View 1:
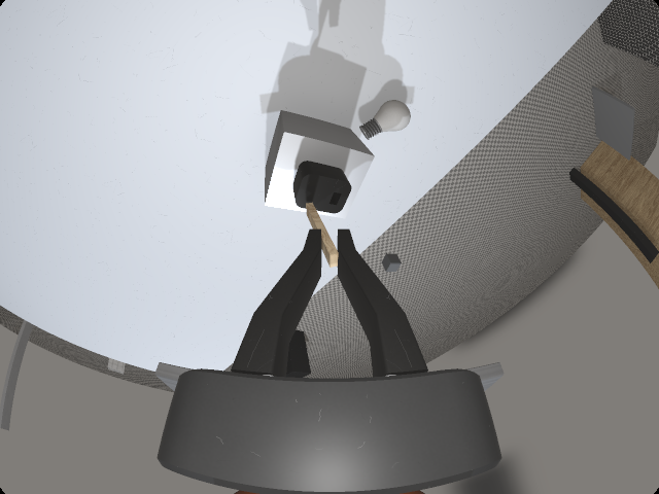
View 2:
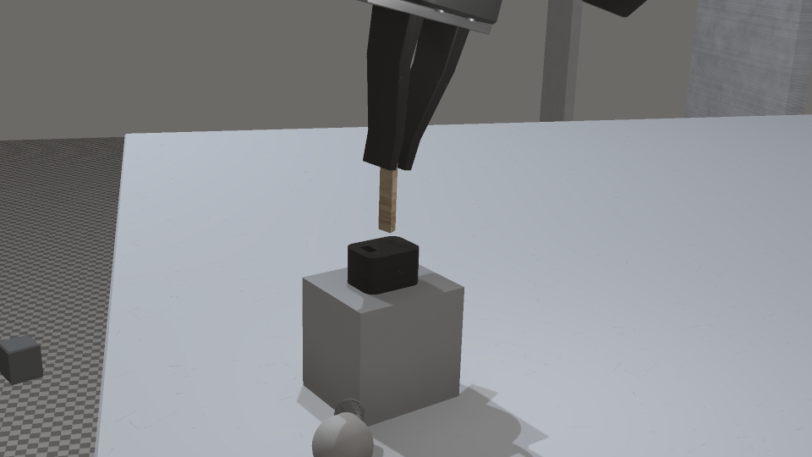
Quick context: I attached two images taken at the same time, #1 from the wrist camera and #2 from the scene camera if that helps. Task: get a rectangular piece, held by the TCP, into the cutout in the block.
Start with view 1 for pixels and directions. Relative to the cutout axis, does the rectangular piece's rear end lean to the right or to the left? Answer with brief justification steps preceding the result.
Leading end at [309, 208]
50 mm back along its center line: [330, 251]
If it were straight, that would be at [321, 258]
The difference has a component of 10.2 px to the right
At about 1.77 px/mm, that's 10.2 / 1.77 = 5.8 mm
Its rear end leans asin(5.8 / 50) = 7° that way, so its leading end points to the left
Final answer: Right
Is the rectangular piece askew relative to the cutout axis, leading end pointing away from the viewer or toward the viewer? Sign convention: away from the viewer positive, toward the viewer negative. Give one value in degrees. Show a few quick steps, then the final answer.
Leading end at [309, 208]
50 mm back along its center line: [330, 251]
If it were straight, that would be at [321, 258]
The difference has a component of 3.3 px toward the viewer
At about 1.21 px/mm, that's 3.3 / 1.21 = 2.7 mm
Its rear end leans asin(2.7 / 50) = 3° that way, so its leading end points away from the viewer
Final answer: 3
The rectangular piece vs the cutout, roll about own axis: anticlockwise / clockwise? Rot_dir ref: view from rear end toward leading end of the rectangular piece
Anticlockwise
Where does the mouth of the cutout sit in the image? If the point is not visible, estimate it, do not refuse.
[335, 198]
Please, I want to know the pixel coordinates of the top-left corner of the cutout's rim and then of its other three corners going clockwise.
[333, 192], [341, 193], [336, 205], [329, 203]
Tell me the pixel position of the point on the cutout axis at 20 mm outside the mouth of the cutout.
[341, 214]
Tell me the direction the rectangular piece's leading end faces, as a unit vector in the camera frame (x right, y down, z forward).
[-0.30, -0.61, 0.74]
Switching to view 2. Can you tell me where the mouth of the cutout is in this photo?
[368, 248]
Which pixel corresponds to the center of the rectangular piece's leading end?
[386, 230]
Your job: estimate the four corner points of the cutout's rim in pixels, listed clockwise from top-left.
[359, 247], [368, 245], [377, 250], [369, 252]
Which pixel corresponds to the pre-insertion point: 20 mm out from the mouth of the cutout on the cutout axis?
[369, 216]
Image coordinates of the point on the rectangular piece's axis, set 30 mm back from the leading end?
[388, 184]
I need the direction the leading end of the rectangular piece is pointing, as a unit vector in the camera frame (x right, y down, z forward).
[-0.04, 0.90, 0.43]
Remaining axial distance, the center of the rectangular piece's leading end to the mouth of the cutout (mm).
6.0 mm
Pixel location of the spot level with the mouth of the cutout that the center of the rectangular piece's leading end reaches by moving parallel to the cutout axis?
[386, 239]
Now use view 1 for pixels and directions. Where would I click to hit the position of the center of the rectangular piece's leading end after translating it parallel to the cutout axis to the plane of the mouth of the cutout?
[308, 203]
